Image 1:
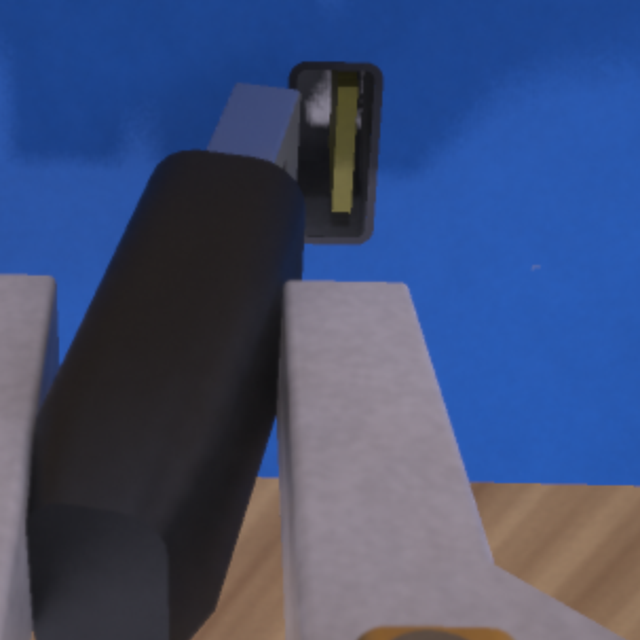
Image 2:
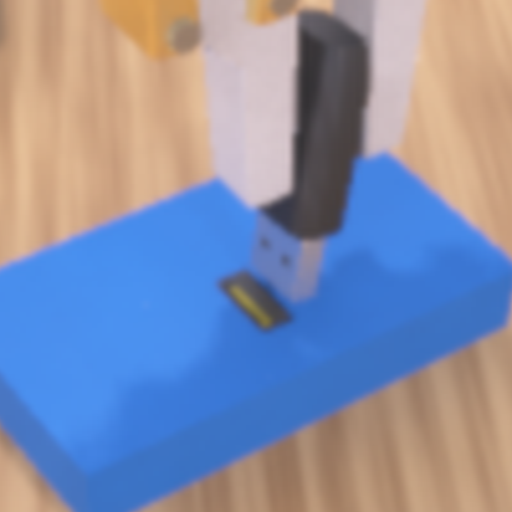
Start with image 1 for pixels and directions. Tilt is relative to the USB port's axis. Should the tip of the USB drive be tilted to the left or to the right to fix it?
The tip should be tilted to the left.
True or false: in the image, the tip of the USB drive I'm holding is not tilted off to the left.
True
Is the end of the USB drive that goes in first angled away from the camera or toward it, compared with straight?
toward
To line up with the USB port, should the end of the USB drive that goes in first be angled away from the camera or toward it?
away
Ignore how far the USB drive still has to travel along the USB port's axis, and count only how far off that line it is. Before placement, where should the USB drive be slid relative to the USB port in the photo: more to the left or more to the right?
It should be slid more to the right.
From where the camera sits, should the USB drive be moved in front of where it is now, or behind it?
behind
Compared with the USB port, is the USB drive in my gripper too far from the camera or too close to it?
It's too close to the camera.
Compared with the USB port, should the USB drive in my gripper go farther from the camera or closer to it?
It should go farther from the camera.
